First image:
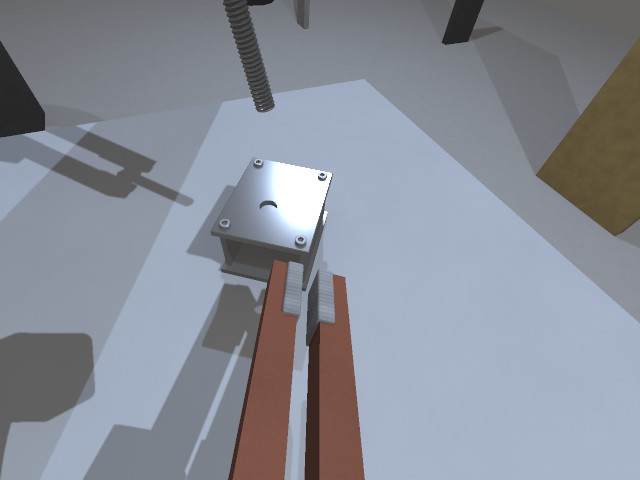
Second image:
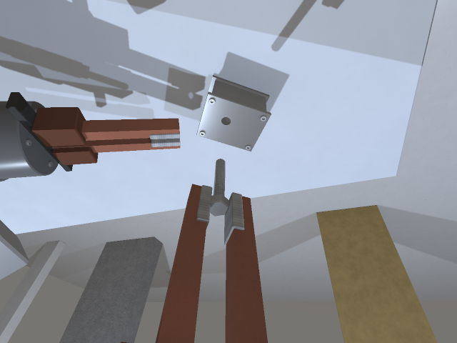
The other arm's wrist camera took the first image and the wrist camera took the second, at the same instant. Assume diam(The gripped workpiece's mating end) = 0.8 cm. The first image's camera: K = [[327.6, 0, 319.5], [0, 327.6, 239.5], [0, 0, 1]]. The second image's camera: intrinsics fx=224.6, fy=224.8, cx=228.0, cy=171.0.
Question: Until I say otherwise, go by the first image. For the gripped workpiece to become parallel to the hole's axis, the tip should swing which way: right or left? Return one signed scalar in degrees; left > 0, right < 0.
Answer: 13

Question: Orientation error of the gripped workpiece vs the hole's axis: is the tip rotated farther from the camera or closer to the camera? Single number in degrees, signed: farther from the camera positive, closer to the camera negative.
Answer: -5

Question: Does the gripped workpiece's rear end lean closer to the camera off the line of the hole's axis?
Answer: no

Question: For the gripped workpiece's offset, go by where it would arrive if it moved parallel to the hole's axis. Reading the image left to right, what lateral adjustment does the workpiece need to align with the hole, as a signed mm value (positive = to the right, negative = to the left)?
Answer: -1.5 mm
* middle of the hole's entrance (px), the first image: [268, 206]
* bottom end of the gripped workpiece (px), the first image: [265, 108]
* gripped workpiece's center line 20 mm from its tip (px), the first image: [250, 54]
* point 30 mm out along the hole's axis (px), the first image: [265, 160]
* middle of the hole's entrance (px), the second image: [226, 121]
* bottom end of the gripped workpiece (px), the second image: [220, 162]
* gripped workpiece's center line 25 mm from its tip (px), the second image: [219, 181]
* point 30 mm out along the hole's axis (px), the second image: [223, 141]
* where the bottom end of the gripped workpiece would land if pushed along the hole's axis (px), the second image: [226, 122]
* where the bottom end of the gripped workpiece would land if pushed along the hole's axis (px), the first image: [271, 205]
